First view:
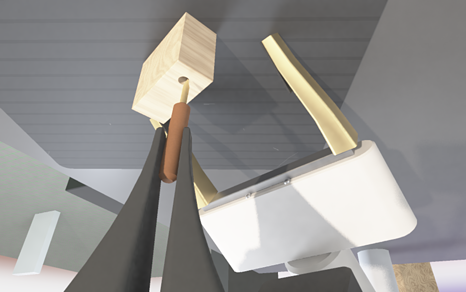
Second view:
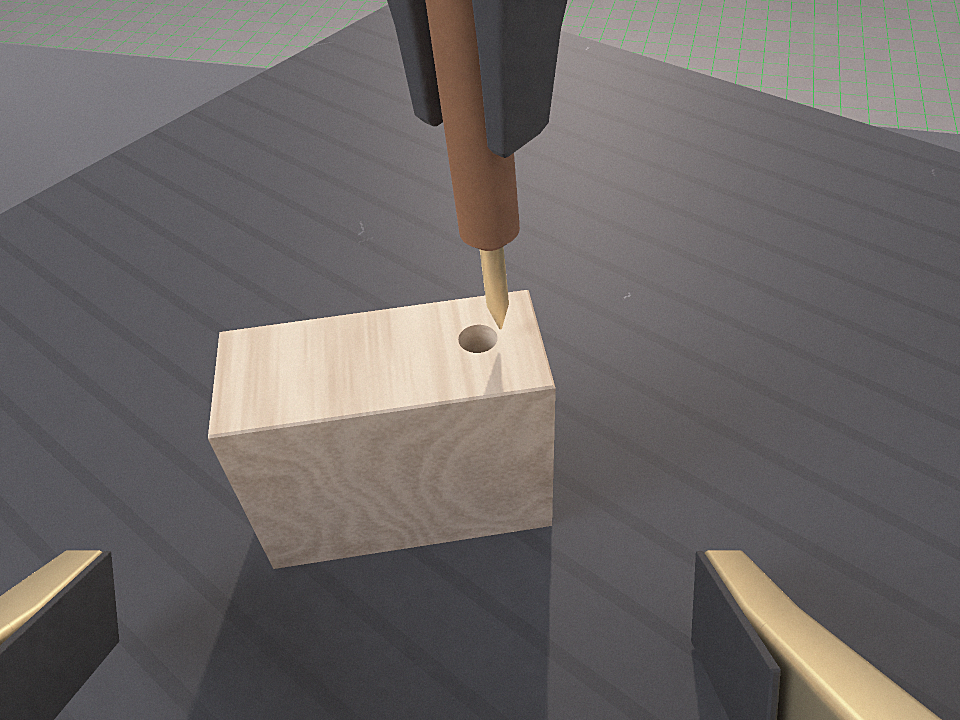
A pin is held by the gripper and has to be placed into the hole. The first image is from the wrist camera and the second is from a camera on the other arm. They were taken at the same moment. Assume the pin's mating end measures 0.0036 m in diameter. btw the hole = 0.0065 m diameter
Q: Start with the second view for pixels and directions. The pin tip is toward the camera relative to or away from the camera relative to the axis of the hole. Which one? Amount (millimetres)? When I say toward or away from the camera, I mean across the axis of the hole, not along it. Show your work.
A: The second view: tip at (500, 328), hole at (477, 338)
The first view: tip at (187, 79), hole at (183, 80)
Let g be the gap along the axis, d the offset away from the second view's camera, and s the offset to the right in the second view
s ≈ 3.8 mm
In the second view it looks 1.4 mm out along the axis: 0.7 g + 0.72 d - 0.01 s = 1.4
In the first view it looks -0.8 mm out along the axis: 0.72 g - 0.39 d - 0.58 s = -0.8
Solving: g = 2.0 mm, d = 0.1 mm
=> 0.1 mm away
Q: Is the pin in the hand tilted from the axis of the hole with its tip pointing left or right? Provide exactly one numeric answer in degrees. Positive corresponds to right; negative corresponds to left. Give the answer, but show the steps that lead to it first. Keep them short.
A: Tip at (500, 328)
50 mm back along its center line: (466, 21)
If it were straight, that would be at (485, 24)
The difference has a component of 19.1 px left
At about 8.59 px/mm, that's 19.1 / 8.59 = 2.2 mm
Its rear end leans asin(2.2 / 50) = 3° that way, so its tip points right
=> 3
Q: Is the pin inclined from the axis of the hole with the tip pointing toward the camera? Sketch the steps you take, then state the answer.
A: Tip at (500, 328)
50 mm back along its center line: (466, 21)
If it were straight, that would be at (485, 24)
The difference has a component of 5.1 px away from the camera
At about 3.88 px/mm, that's 5.1 / 3.88 = 1.3 mm
Its rear end leans asin(1.3 / 50) = 1° that way, so its tip points toward the camera
=> Yes
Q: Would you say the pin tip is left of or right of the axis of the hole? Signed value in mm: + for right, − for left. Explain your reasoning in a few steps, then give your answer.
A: Tip at (500, 328), hole at (477, 338)
Gap along the axis ≈ 1.9 mm
Pushed straight in, it lands at (500, 336)
Its miss has a component of 23.1 px right
Scale that way ≈ 6.11 px/mm
Offset = 23.1 / 6.11 = 3.8 mm
=> 3.8
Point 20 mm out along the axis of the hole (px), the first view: (179, 108)
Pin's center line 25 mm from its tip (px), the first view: (180, 116)
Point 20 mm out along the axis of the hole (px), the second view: (470, 243)
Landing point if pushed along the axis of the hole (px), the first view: (188, 77)
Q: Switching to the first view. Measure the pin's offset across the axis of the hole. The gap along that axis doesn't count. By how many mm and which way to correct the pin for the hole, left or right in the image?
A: 2.0 mm left
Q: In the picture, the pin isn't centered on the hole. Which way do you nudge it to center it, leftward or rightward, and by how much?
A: Leftward, 2.0 mm
